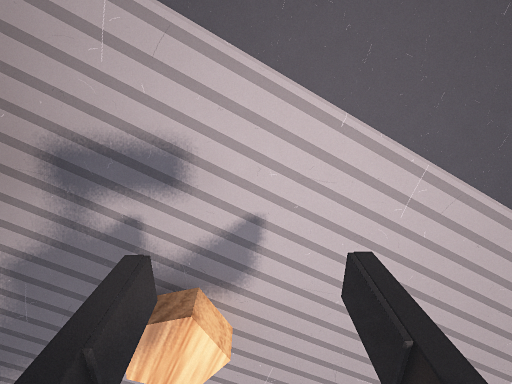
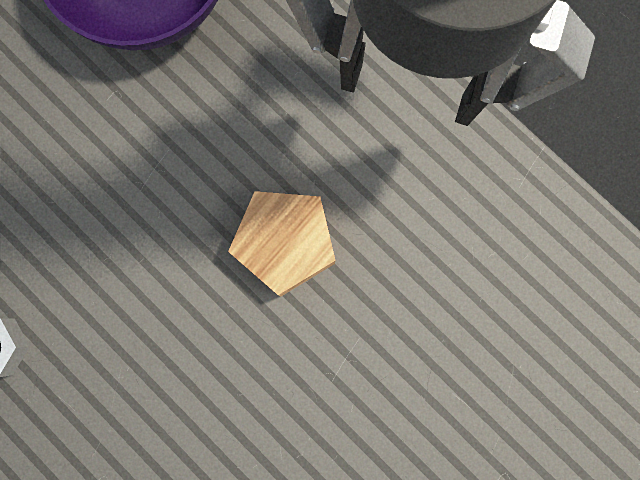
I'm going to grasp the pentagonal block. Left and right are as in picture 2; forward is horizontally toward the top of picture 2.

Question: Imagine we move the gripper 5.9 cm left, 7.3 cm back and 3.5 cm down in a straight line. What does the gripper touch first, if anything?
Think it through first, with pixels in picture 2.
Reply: Path of the gripper's tip: (408, 93) to (311, 222)
Height above the table: 7.3 cm to 3.8 cm
Nothing is in the way.
Answer: Nothing
